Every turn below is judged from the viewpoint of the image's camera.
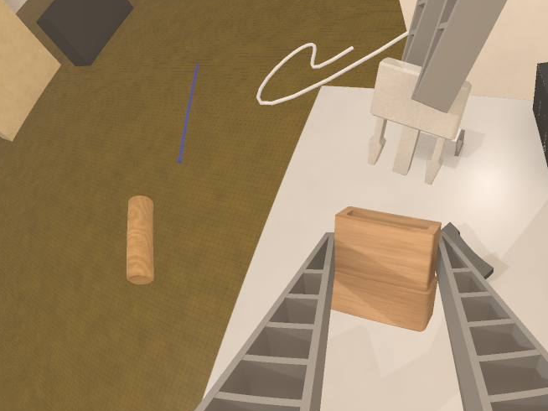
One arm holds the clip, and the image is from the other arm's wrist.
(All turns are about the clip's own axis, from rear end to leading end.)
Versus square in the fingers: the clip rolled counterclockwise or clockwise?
Clockwise

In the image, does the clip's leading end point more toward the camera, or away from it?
Away
